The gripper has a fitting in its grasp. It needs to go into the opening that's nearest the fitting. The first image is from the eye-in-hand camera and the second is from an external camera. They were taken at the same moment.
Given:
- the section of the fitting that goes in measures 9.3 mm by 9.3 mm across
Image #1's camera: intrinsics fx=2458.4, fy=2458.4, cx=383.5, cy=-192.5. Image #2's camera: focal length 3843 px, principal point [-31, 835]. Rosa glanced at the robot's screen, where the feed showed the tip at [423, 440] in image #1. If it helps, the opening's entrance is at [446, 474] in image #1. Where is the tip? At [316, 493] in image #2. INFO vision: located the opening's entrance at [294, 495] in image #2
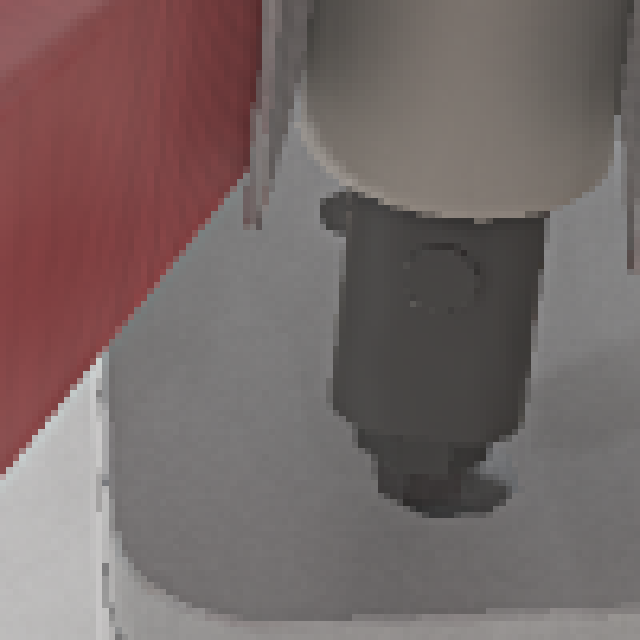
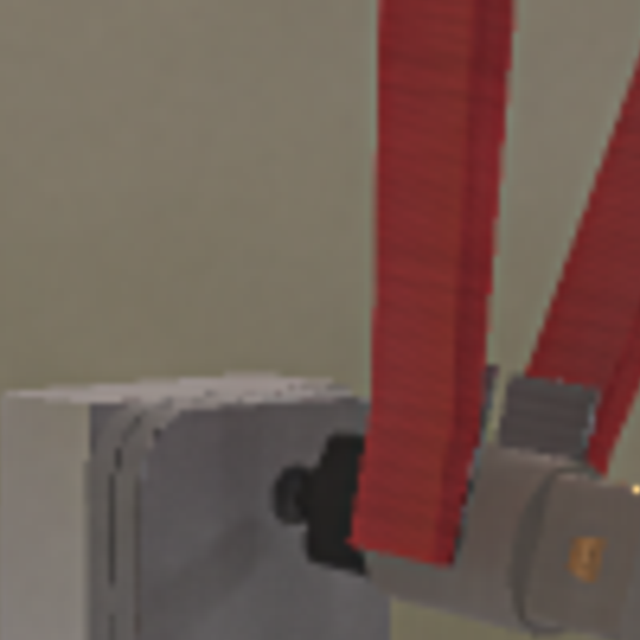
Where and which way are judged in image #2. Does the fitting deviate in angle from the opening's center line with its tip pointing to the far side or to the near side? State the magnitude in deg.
3° to the far side
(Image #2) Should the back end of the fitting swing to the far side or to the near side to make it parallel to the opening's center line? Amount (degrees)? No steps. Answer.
3° to the far side
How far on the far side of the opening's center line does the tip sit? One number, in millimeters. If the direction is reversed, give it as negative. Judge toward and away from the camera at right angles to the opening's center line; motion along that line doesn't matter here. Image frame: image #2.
1.7
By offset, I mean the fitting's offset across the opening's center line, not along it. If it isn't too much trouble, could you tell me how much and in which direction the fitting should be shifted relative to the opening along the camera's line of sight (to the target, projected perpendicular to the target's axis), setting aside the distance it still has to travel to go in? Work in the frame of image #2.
1.7 mm toward the camera
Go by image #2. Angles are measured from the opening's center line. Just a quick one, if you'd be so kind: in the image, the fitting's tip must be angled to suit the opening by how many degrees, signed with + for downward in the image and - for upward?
+3°
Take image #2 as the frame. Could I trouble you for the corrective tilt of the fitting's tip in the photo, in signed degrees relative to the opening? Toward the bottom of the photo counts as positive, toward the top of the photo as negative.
+3°
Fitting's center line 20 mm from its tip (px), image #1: [451, 178]
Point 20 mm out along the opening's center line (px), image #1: [460, 222]
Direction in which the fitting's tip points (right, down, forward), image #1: [-0.09, 0.96, 0.28]
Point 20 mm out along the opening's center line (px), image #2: [381, 508]
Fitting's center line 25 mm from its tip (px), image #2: [420, 517]
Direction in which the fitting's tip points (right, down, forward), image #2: [-0.59, -0.22, 0.78]
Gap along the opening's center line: 3.2 mm
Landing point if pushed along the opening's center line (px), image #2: [302, 491]
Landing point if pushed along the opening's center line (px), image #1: [421, 479]
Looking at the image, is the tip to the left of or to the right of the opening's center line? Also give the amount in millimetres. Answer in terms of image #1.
1.7 mm left
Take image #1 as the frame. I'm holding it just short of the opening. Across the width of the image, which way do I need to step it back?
To the right.
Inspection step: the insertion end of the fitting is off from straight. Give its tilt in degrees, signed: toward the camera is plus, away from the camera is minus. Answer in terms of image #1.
3°
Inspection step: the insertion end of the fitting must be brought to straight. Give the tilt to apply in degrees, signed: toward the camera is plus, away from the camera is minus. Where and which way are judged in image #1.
-3°
